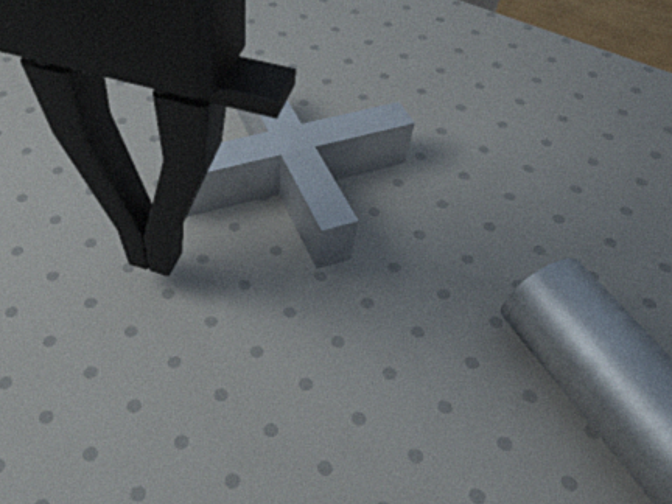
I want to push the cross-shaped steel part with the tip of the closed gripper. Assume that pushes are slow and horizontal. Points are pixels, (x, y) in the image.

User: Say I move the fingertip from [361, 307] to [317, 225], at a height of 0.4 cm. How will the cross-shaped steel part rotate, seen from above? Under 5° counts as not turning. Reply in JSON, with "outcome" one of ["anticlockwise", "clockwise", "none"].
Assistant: {"outcome": "none"}
